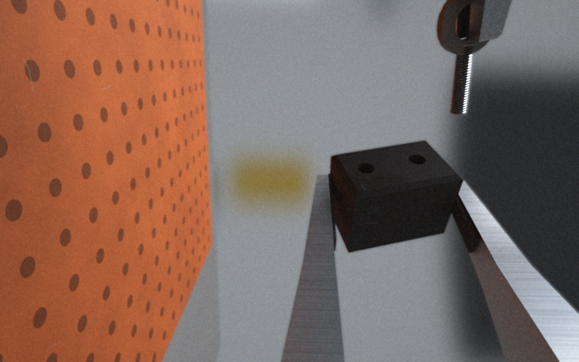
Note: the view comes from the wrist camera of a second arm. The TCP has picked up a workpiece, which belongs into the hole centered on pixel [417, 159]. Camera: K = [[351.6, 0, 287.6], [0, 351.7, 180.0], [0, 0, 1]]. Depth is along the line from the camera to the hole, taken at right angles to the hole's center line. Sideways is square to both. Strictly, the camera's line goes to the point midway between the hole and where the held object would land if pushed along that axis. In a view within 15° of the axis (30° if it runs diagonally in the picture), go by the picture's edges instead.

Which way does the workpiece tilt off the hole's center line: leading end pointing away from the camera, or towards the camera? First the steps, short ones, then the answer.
If it were straight, the workpiece would be seen about 63° from end-on
It's seen about 69° from end-on
Its rear end leans 69 - 63 = 6° away from the camera, so its leading end points towards the camera
Answer: towards
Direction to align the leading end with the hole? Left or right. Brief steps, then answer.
Leading end at [457, 112], hole at [417, 159]
Gap along the axis ≈ 20.6 mm
Pushed straight in, it lands at [442, 163]
Its miss has a component of 25.3 px right
Scale that way ≈ 2.92 px/mm
Offset = 25.3 / 2.92 = 8.7 mm
Answer: left
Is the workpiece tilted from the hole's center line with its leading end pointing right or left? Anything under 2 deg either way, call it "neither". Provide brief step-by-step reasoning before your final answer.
Leading end at [457, 112]
20 mm back along its center line: [465, 48]
If it were straight, that would be at [476, 50]
The difference has a component of 11.7 px left
At about 3.73 px/mm, that's 11.7 / 3.73 = 3.1 mm
Its rear end leans asin(3.1 / 20) = 9° that way, so its leading end points right
Answer: right
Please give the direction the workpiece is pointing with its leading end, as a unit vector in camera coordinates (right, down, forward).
[0.13, 0.85, 0.50]
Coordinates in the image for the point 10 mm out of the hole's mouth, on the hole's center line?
[422, 136]
